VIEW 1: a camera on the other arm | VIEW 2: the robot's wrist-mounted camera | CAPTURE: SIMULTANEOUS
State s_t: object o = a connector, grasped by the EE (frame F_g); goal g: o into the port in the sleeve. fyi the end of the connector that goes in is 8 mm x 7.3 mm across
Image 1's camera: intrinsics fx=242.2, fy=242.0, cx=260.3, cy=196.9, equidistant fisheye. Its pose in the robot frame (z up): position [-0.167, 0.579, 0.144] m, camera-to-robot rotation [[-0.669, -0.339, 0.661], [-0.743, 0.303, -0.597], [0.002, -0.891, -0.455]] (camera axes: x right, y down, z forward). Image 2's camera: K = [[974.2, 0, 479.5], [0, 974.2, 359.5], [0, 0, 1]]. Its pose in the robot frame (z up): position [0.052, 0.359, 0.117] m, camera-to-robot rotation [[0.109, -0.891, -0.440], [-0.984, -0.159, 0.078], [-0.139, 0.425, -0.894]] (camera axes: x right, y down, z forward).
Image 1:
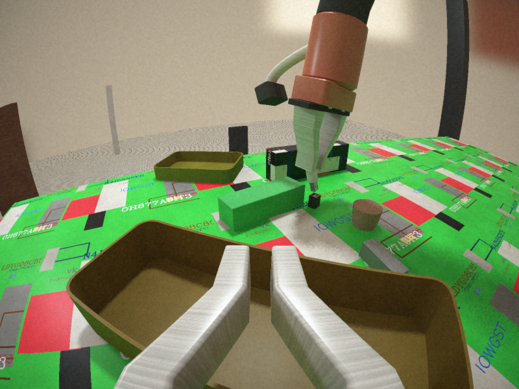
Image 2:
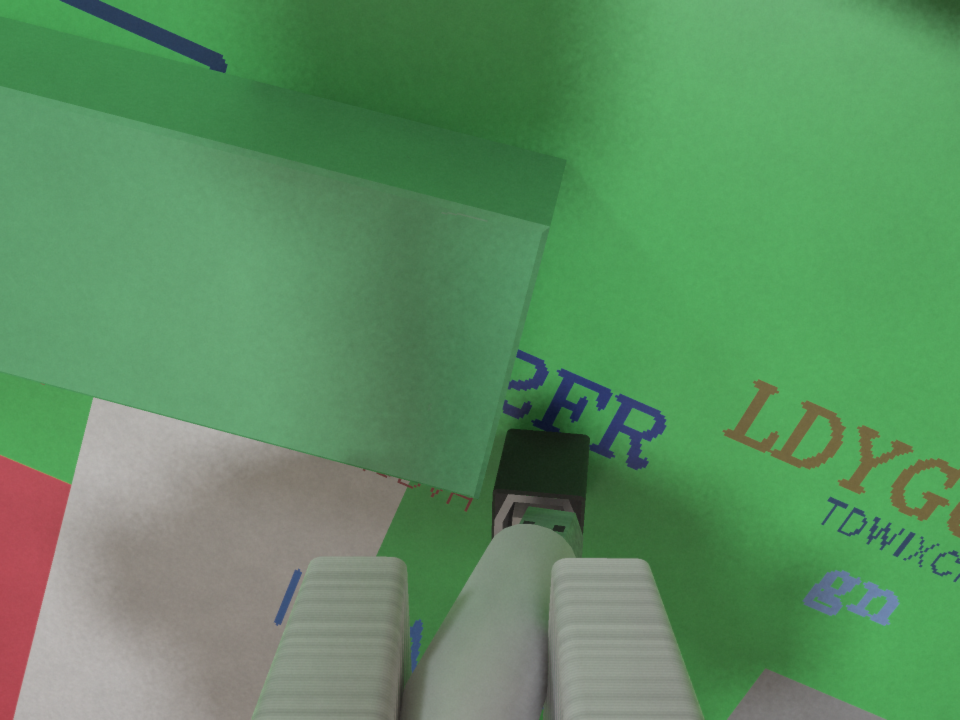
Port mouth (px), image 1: [315, 194]
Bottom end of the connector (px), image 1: [314, 190]
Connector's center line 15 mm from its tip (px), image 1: [312, 178]
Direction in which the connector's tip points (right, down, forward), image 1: [0.23, 0.89, 0.38]
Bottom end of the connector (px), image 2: [550, 537]
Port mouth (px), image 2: [536, 530]
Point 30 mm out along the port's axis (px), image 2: [510, 709]
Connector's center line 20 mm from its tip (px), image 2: [515, 613]
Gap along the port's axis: 4.6 mm
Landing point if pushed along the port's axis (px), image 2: [552, 515]
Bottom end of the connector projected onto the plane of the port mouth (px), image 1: [314, 193]
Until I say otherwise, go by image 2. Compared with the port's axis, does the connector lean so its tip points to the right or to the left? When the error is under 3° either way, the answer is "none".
Right
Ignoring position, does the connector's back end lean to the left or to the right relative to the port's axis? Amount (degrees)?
7° left
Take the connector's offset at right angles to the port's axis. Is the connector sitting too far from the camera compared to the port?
No
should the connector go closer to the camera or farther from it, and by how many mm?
farther from the camera, 2.6 mm
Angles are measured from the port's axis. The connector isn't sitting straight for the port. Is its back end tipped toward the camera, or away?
Toward
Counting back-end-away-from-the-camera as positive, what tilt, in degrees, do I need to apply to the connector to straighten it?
12 degrees
